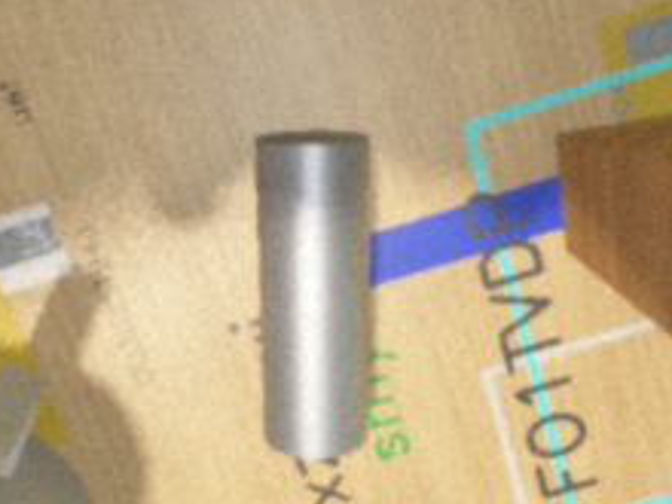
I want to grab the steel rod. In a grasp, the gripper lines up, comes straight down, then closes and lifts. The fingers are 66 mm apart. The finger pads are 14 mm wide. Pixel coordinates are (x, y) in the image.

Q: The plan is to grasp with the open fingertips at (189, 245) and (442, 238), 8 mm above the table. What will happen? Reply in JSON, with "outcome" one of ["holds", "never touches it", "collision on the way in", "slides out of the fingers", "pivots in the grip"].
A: {"outcome": "holds"}
